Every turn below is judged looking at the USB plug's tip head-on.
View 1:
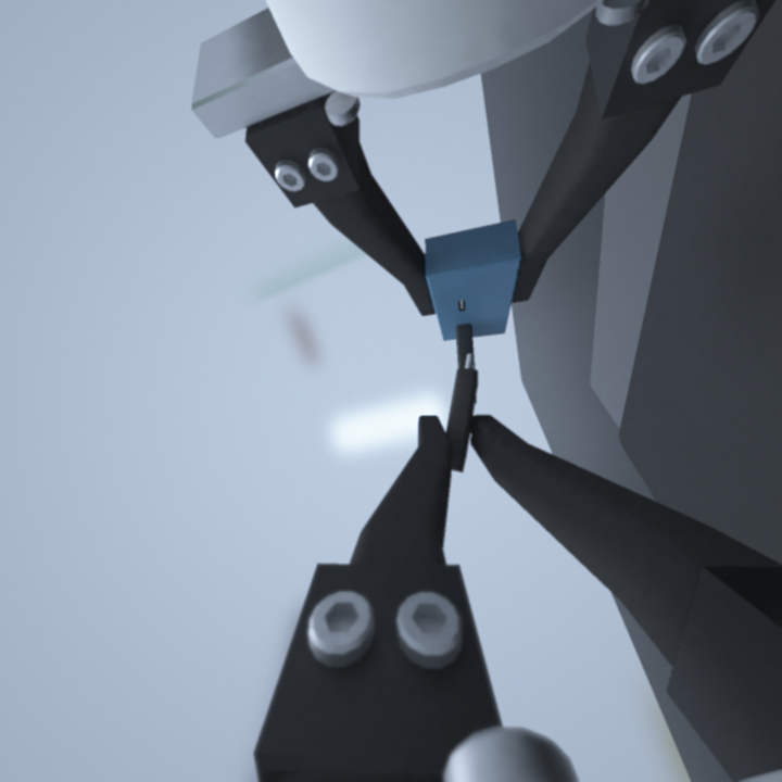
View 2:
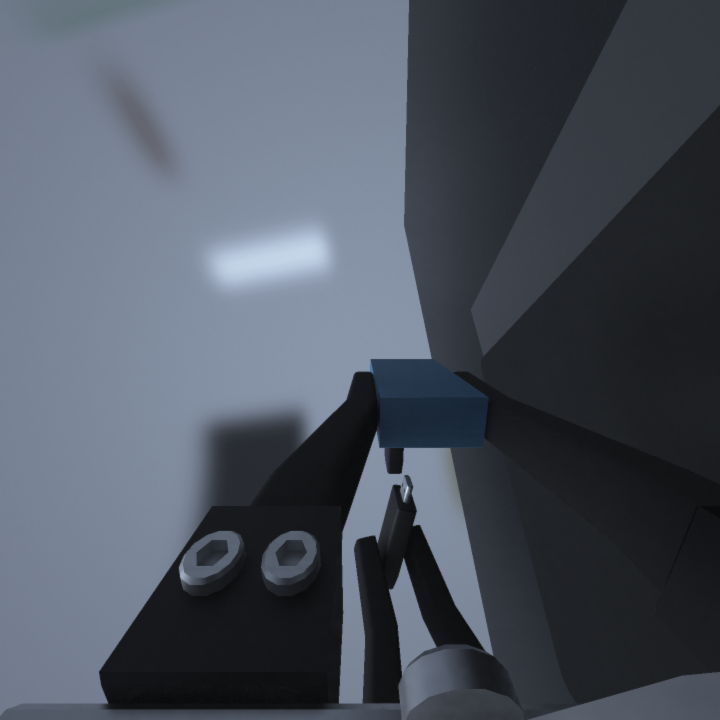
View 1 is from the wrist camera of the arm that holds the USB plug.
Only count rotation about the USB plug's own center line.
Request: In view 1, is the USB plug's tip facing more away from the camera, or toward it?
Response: away
